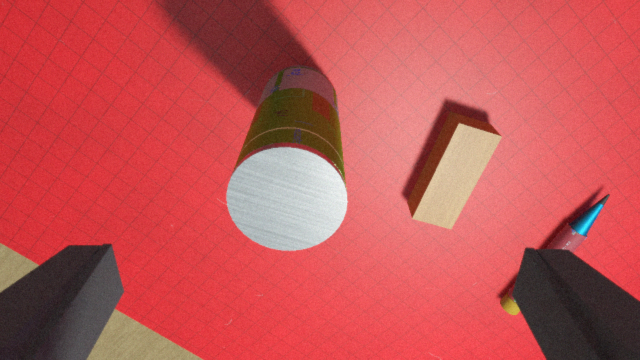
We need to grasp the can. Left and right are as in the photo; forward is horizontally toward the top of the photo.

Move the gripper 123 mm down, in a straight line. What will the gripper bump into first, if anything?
Nothing

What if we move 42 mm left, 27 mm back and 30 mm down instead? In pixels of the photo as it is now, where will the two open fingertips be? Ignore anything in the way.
(37, 272) and (316, 274)

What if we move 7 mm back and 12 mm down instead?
(146, 257) and (491, 260)

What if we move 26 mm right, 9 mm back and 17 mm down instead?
(259, 250) and (587, 253)

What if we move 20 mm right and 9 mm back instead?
(221, 301) and (602, 304)

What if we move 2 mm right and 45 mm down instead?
(187, 167) and (464, 170)

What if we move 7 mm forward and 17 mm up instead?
(71, 301) and (564, 306)
